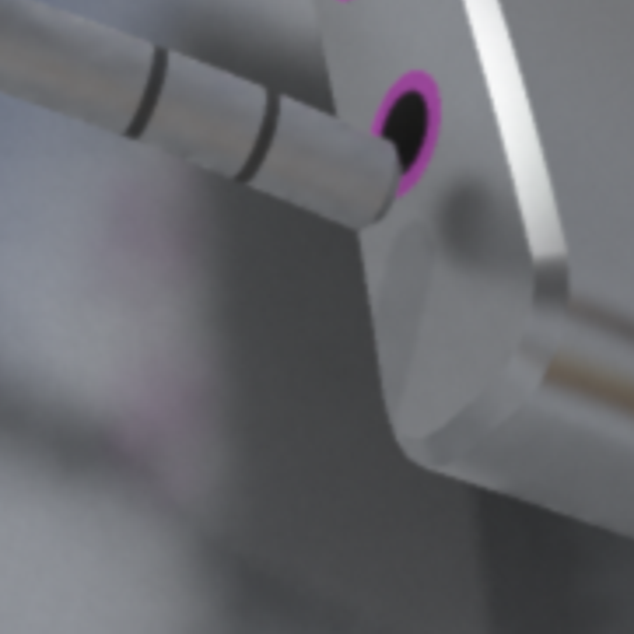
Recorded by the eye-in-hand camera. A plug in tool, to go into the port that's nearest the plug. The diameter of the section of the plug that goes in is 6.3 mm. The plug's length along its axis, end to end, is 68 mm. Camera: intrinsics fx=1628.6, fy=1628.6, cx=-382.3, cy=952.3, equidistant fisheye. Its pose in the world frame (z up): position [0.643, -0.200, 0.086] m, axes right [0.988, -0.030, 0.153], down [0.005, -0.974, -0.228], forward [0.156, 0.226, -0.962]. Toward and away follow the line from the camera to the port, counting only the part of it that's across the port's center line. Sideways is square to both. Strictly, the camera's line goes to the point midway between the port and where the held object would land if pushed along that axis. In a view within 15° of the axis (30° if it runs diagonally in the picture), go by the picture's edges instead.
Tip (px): (385, 192)
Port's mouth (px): (403, 134)
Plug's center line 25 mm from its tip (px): (21, 48)
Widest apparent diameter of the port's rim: 93 px
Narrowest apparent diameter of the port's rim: 46 px
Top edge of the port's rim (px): (416, 89)
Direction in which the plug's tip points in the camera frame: [0.96, 0.28, 0.03]
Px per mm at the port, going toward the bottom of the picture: 14.2
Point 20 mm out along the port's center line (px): (135, 41)
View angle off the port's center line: 62.1°
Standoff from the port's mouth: 2.7 mm
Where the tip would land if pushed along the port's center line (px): (420, 205)
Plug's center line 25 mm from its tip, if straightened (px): (25, 77)
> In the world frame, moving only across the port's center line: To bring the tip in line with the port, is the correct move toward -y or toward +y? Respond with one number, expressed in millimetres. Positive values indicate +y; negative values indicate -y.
+6.6
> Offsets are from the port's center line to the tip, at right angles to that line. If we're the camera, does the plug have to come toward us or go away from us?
away from us
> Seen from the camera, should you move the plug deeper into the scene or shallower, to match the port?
Deeper
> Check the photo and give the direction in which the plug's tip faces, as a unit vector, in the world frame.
[0.95, -0.30, 0.06]
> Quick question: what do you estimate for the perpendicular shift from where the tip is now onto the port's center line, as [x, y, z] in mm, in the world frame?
[0.9, 6.6, -0.2]
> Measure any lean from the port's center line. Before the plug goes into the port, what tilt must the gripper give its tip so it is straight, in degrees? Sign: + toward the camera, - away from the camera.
-9.3°
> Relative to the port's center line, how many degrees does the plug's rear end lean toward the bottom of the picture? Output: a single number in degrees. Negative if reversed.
-3.8
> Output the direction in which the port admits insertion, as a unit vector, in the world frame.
[0.99, -0.13, 0.00]
